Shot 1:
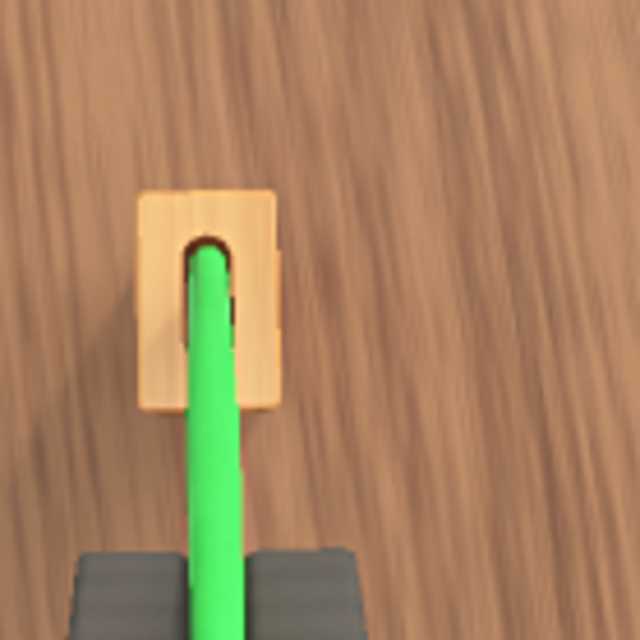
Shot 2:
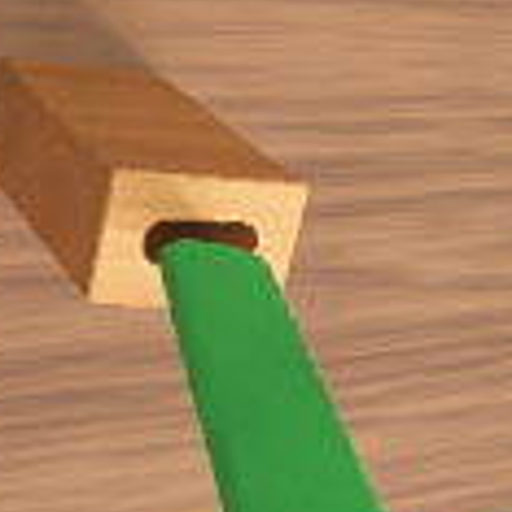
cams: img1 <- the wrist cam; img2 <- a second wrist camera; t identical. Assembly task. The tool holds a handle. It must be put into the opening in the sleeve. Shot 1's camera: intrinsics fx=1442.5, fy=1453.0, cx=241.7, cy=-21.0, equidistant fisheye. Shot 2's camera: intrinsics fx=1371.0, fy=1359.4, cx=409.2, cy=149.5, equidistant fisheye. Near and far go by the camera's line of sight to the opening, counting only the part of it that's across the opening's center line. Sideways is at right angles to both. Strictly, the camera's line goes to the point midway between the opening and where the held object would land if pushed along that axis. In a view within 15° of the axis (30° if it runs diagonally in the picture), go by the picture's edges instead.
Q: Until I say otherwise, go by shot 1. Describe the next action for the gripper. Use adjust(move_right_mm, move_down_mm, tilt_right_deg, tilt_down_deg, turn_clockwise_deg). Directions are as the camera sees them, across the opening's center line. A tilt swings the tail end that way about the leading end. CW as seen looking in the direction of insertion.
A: adjust(-0.1, 0.1, -1, -18, 0)
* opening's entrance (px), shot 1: [207, 299]
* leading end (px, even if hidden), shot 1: [208, 297]
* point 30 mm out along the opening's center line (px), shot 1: [206, 271]
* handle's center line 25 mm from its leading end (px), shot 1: [210, 354]
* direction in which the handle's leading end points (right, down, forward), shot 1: [-0.03, 0.00, 1.00]
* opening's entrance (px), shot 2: [201, 243]
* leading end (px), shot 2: [210, 252]
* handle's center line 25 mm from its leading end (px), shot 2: [244, 347]
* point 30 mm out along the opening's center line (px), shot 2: [329, 363]
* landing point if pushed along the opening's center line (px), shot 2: [201, 244]
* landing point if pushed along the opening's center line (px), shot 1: [208, 299]
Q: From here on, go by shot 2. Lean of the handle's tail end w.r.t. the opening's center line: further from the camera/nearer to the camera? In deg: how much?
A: 14.6° nearer
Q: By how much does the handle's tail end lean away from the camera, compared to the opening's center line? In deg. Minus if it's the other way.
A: -14.6
